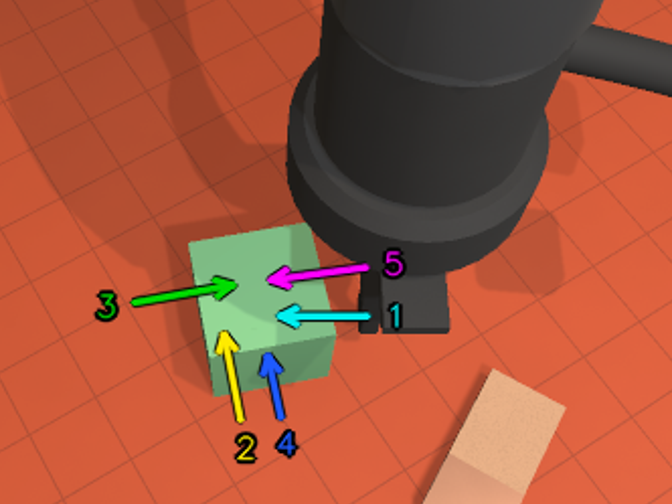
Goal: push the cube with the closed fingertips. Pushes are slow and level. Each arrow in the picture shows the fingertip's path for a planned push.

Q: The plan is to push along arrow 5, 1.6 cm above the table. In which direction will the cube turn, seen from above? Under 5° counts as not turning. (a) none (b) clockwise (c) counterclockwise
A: c
